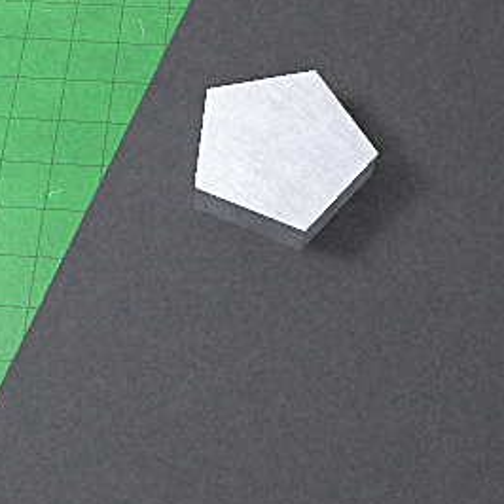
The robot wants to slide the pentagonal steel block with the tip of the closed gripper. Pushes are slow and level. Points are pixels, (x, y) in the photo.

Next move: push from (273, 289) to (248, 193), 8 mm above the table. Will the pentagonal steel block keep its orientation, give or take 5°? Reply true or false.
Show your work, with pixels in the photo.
In the photo, it goes mostly up.
The center of mass is at (278, 155).
The push's line passes left of the center of mass.
Pushing up, left of the center of mass, turns it clockwise.
Answer: false
